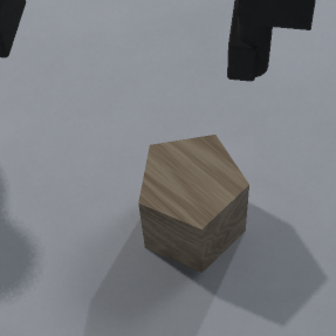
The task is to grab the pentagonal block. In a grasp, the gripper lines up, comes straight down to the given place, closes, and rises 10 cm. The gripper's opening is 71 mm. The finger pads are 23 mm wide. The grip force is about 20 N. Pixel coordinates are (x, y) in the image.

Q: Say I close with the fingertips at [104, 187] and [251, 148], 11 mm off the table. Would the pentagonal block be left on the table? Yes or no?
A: No
